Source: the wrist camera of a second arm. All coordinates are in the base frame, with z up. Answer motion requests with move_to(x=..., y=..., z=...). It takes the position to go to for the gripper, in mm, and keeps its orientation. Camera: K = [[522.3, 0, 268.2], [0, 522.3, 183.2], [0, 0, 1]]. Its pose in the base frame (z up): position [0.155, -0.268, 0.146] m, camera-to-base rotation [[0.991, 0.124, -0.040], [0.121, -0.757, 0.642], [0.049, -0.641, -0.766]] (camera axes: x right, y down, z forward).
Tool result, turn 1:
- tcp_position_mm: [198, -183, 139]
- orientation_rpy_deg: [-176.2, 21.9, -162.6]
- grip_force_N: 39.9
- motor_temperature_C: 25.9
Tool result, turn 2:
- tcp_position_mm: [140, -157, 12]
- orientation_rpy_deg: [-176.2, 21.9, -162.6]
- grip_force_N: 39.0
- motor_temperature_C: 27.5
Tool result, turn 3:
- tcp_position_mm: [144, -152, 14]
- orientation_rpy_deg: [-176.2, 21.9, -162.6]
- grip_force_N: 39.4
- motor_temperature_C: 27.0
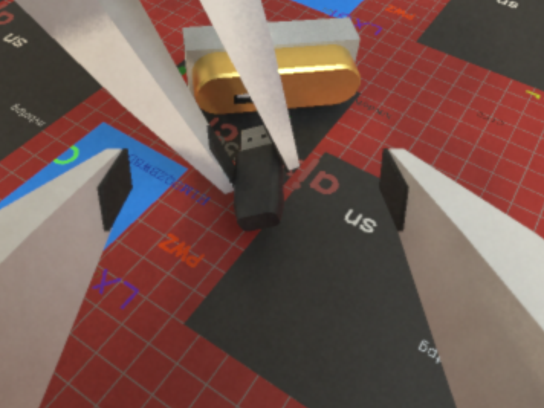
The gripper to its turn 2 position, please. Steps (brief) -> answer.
Now at [144, -152, 14]
Move by [-4, -5, -2]
x: 144 - 4 = 140
y: -152 - 5 = -157
z: 14 - 2 = 12
Answer: move_to(x=140, y=-157, z=12)

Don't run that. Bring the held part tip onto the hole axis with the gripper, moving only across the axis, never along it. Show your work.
Now at [144, -152, 14]
Move by [0, 0, -3]
x: 144 + 0 = 144
y: -152 + 0 = -152
z: 14 - 3 = 11
Answer: move_to(x=144, y=-152, z=11)
